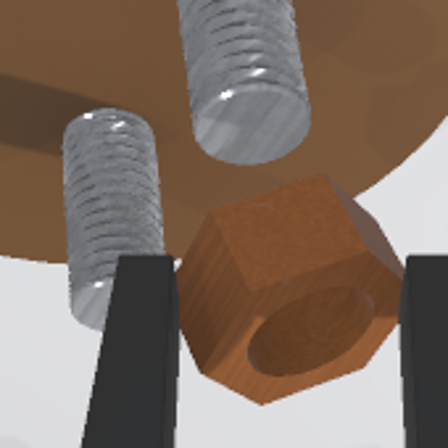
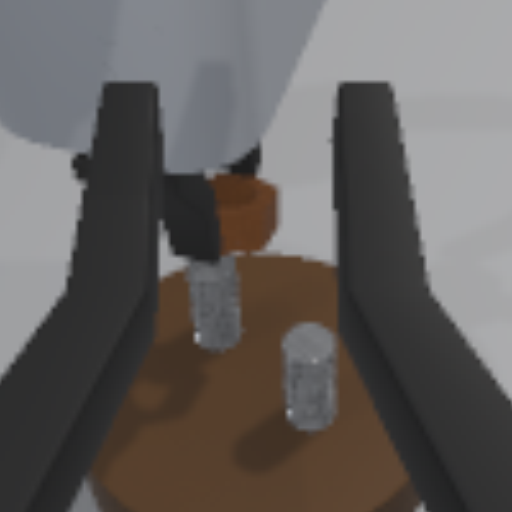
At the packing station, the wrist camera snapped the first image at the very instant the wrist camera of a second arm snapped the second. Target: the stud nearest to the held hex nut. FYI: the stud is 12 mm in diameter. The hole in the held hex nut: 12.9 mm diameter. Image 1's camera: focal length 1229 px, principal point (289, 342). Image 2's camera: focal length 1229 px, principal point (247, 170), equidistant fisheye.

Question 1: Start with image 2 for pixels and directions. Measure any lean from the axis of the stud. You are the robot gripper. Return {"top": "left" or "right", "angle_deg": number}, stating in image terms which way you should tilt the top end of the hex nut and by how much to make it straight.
{"top": "left", "angle_deg": 3}
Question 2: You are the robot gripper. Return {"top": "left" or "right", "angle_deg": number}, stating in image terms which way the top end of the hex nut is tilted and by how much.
{"top": "right", "angle_deg": 3}
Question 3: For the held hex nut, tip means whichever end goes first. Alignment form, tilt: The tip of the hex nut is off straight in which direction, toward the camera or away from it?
The tip is off straight by 15° toward the camera.
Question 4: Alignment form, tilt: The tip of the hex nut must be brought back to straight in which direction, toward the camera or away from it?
The tip must be brought back 15° away from the camera.
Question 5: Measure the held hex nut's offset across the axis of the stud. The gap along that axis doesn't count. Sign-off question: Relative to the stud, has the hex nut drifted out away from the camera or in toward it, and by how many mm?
In toward the camera, 2 mm
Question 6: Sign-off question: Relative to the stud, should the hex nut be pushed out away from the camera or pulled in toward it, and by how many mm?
Out away from the camera, 2 mm
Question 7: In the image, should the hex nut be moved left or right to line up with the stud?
Left
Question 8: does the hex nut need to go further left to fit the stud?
yes
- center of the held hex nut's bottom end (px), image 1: (270, 253)
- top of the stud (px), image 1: (252, 129)
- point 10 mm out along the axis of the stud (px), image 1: (264, 210)
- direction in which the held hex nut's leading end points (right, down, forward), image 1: [-0.38, -0.77, 0.52]
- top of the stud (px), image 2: (210, 261)
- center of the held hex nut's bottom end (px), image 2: (231, 233)
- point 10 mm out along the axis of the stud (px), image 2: (207, 231)
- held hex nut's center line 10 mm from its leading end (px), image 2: (230, 194)
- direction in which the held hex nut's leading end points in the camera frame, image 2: [0.02, 0.89, 0.45]
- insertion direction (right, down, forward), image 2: [0.05, 0.74, 0.67]
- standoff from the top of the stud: 11 mm
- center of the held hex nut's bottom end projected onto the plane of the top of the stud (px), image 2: (234, 266)
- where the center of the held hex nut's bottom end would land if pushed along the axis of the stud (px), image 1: (258, 165)
